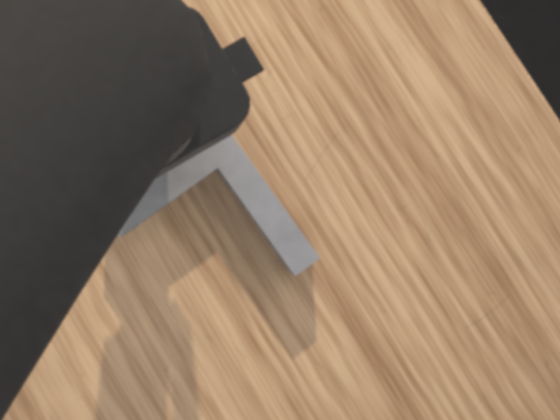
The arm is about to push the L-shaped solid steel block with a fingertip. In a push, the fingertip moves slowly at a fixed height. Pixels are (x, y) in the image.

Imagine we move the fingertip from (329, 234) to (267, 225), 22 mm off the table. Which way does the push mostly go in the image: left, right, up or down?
left

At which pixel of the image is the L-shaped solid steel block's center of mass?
(216, 196)

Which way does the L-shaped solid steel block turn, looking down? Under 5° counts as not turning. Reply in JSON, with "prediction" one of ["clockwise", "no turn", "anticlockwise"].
{"prediction": "clockwise"}
